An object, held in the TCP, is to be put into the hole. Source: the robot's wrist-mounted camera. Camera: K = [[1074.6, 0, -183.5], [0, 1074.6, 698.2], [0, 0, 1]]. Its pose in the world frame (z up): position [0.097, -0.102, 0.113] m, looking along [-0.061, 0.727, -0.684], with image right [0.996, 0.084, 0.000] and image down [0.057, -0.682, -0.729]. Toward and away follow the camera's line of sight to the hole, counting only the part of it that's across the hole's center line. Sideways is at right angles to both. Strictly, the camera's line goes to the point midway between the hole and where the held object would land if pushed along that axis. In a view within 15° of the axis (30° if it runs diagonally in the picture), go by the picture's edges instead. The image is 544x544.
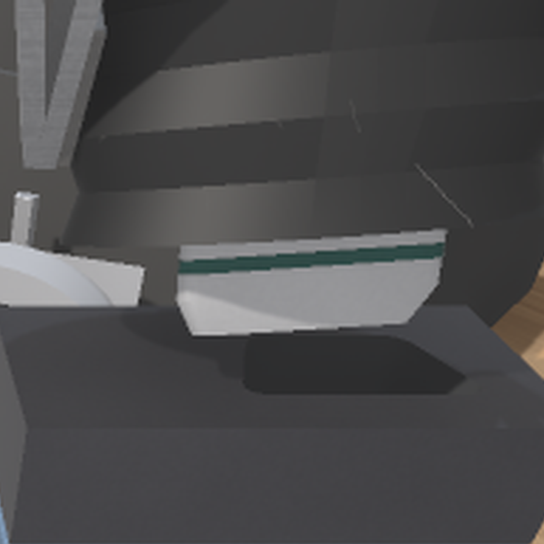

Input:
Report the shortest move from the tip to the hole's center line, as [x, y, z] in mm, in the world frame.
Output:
[11.3, 4.5, 0.0]
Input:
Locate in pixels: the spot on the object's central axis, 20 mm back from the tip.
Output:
[303, 150]
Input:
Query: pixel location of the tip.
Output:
[283, 322]
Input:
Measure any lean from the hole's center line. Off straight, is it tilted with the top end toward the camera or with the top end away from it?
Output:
Top away
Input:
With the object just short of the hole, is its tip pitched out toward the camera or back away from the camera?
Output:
Out toward the camera
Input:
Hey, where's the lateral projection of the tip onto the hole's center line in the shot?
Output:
[363, 311]
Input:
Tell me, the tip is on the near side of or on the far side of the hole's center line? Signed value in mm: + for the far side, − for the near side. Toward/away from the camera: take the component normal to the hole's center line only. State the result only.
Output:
-8
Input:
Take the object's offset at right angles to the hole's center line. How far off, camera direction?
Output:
8 mm too close to the camera.
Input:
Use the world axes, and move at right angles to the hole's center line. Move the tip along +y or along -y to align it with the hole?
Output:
+y
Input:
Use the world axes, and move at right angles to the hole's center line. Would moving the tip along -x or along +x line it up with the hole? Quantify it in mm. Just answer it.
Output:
+x, 11 mm
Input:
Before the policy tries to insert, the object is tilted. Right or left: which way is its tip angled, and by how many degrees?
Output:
Right, 11.2 degrees
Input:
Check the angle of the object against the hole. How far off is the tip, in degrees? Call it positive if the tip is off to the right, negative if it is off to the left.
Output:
+11.2°
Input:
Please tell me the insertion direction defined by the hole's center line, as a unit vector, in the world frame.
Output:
[0.00, 0.00, -1.00]
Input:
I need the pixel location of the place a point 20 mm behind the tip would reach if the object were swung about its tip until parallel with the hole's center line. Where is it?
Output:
[334, 157]
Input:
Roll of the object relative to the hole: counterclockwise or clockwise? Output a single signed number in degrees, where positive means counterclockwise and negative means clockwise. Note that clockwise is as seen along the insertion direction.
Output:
-3.1
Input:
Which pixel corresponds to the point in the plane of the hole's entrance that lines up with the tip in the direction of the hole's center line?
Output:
[267, 375]
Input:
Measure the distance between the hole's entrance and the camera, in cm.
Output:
17.0 cm
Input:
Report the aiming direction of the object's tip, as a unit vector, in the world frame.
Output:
[0.10, -0.29, -0.95]
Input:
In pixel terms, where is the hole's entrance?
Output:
[344, 363]
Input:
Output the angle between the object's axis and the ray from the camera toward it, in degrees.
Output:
82.5°
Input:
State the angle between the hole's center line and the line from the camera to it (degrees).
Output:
66.7°
